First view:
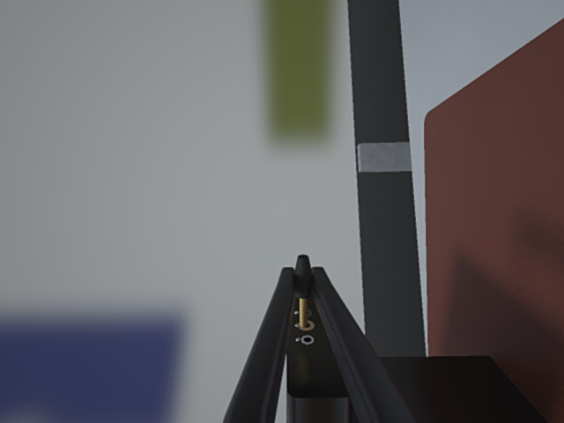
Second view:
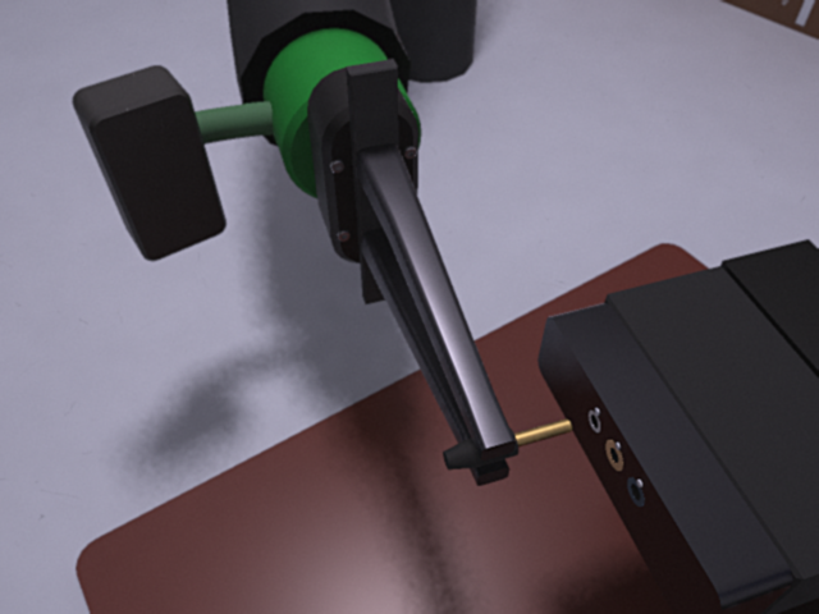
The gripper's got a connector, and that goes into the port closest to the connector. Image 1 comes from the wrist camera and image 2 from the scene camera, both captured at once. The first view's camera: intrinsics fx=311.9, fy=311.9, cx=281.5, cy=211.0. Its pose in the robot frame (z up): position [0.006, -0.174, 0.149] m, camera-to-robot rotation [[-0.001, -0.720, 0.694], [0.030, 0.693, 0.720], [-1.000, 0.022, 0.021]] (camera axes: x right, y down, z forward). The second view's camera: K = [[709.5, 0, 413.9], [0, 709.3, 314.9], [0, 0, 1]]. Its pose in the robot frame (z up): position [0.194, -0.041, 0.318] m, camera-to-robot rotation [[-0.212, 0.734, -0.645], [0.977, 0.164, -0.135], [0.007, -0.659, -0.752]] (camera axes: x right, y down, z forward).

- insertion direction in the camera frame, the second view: [0.95, -0.23, 0.21]
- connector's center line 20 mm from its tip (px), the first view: (303, 290)
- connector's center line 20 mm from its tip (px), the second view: (506, 443)
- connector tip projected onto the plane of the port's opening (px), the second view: (595, 417)

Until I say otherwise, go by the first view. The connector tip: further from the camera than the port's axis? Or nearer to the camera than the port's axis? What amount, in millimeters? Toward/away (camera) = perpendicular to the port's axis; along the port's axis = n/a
0.1 mm nearer

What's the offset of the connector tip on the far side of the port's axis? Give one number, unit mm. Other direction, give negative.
-0.1
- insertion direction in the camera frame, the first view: [0.03, 0.96, 0.27]
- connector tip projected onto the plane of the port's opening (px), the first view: (303, 339)
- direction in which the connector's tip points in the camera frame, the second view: [0.95, -0.23, 0.21]
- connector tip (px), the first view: (303, 325)

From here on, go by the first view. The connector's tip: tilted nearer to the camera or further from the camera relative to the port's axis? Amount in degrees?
0°

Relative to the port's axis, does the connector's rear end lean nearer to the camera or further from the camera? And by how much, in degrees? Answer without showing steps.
0°
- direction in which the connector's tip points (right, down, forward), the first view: [0.03, 0.96, 0.27]

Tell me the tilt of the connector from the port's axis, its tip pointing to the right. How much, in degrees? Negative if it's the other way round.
0

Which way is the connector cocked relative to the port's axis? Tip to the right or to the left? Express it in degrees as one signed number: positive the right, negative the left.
0
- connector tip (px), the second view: (570, 425)
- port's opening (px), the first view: (307, 339)
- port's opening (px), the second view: (594, 421)
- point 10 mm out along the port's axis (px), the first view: (307, 323)
